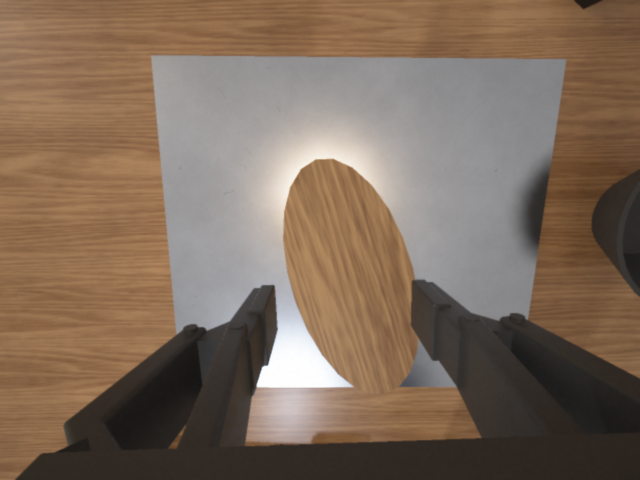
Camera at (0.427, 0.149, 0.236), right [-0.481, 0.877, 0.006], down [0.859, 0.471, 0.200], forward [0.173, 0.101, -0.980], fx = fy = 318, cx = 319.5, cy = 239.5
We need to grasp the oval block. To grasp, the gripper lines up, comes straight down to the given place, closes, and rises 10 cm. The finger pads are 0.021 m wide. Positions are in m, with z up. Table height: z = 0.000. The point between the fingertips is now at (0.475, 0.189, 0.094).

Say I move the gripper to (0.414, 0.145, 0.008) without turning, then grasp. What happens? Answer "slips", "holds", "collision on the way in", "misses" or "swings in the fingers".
slips

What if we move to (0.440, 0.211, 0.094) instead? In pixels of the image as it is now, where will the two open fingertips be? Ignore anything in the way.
(353, 267) and (490, 263)

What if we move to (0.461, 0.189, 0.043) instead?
(297, 256) and (399, 253)

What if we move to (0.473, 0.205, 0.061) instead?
(310, 294) and (420, 291)

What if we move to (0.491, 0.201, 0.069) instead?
(287, 322) and (400, 319)

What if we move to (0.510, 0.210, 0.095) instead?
(280, 385) and (409, 381)

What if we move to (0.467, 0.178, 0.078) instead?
(268, 273) and (392, 269)

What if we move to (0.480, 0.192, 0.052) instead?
(285, 288) and (390, 284)

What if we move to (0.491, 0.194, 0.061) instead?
(278, 311) and (387, 307)
